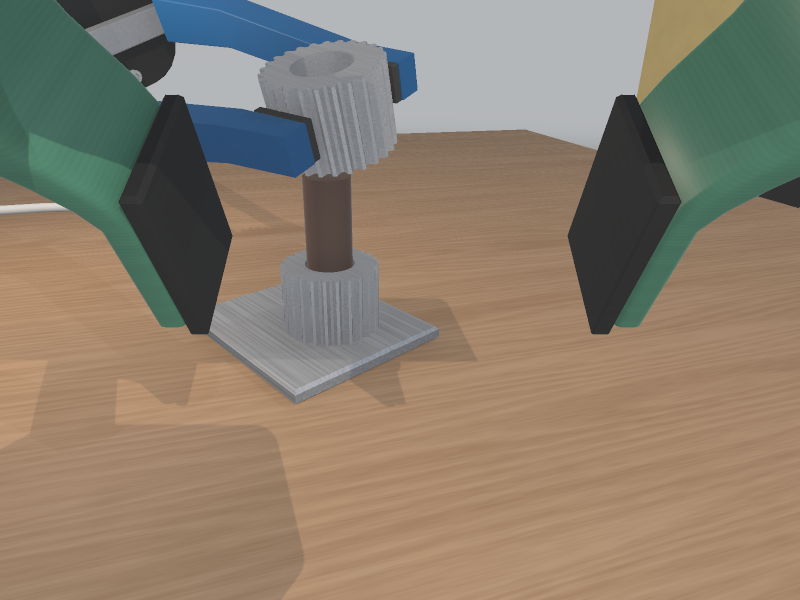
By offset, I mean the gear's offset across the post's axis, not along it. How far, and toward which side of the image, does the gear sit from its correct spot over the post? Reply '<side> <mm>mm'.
right 3.6mm
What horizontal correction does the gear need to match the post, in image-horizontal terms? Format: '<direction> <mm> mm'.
left 3.6 mm
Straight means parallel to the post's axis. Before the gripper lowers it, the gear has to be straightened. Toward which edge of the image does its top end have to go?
Right
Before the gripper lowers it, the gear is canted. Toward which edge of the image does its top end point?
Left
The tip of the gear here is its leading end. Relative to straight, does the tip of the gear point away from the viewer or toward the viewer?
away
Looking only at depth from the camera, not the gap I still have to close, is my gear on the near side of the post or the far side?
It's on the near side.
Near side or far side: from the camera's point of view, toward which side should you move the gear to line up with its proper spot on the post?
Far side
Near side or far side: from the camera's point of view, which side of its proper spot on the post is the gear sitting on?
Near side
